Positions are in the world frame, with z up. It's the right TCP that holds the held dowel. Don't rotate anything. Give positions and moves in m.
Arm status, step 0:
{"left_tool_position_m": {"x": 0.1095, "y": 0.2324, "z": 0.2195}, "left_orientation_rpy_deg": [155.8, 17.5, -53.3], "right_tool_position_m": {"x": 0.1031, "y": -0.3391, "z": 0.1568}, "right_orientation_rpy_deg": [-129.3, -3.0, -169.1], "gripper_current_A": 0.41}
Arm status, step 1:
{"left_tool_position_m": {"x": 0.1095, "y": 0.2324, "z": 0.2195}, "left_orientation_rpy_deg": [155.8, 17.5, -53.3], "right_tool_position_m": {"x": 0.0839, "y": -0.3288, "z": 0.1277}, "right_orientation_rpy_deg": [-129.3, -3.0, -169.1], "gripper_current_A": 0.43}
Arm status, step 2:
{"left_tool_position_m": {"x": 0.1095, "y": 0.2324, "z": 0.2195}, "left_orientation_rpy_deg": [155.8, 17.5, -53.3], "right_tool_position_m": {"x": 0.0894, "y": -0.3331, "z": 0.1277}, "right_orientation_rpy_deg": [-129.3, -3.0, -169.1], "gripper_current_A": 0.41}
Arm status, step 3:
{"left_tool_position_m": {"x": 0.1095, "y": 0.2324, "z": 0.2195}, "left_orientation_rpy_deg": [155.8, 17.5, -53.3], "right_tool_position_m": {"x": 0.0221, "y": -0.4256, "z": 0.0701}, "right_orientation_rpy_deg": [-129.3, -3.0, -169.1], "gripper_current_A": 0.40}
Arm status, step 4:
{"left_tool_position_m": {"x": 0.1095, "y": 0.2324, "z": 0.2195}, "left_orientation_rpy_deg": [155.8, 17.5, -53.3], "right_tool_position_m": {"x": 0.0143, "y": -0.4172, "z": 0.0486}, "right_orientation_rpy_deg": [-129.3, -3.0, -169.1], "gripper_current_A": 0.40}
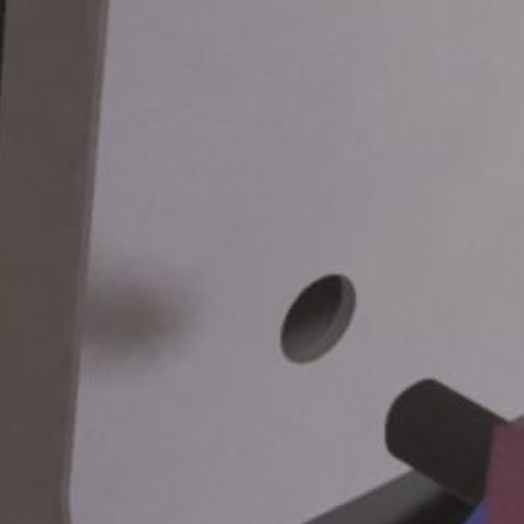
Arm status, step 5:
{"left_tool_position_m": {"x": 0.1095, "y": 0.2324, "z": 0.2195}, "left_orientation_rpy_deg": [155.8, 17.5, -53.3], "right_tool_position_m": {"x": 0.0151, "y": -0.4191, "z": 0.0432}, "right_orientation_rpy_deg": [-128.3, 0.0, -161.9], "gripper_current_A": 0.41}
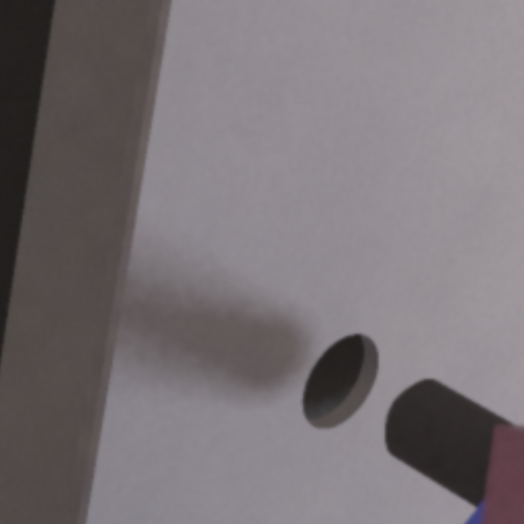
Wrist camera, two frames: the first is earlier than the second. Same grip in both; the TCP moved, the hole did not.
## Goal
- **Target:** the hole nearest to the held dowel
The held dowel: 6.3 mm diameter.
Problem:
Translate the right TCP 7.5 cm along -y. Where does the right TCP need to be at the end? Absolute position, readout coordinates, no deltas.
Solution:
{"x": 0.0151, "y": -0.4941, "z": 0.0432}
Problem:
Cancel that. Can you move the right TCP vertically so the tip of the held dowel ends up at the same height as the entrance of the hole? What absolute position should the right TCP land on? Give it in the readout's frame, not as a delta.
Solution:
{"x": 0.0151, "y": -0.4191, "z": 0.0374}
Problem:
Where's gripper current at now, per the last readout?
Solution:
0.41 A
